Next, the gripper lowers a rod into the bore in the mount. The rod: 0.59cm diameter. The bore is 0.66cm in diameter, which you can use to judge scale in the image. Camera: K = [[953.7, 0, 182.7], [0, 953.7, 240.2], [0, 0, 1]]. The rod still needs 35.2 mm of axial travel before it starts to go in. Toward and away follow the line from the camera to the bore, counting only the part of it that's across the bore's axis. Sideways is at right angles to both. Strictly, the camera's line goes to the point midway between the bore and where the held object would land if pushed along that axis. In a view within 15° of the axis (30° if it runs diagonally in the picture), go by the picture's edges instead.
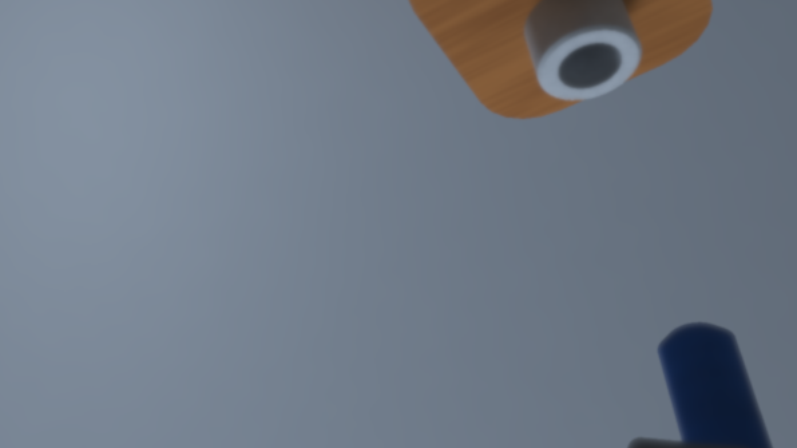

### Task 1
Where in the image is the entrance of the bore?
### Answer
(589, 66)
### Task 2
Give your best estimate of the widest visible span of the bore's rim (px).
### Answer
67 px
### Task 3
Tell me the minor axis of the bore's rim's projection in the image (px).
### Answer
42 px
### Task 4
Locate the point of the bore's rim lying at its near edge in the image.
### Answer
(582, 46)
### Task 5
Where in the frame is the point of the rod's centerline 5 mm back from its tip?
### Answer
(708, 387)
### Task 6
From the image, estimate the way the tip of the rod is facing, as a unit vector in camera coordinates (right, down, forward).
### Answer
[0.08, -0.78, 0.62]
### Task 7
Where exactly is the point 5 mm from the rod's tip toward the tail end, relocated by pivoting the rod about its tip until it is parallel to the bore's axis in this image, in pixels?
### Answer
(712, 387)
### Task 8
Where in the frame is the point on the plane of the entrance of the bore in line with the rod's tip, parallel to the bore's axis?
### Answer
(591, 57)
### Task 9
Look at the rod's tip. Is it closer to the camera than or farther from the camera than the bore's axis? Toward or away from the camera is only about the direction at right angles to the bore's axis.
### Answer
closer
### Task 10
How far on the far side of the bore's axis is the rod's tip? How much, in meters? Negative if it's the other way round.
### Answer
-0.001
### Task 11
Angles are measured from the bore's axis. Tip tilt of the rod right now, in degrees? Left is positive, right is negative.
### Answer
-3°
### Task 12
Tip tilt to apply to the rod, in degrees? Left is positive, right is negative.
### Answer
+3°
